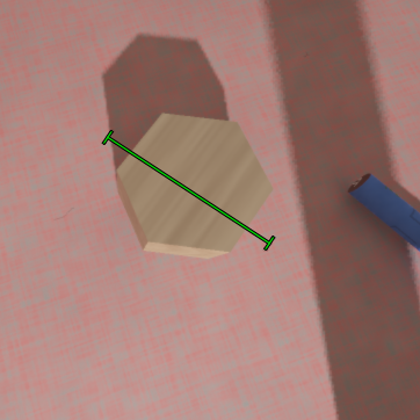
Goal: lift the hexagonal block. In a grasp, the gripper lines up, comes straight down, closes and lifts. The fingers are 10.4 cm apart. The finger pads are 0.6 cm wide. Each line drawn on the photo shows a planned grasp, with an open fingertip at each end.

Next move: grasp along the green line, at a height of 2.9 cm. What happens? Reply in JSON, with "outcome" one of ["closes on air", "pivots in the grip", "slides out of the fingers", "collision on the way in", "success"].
{"outcome": "success"}
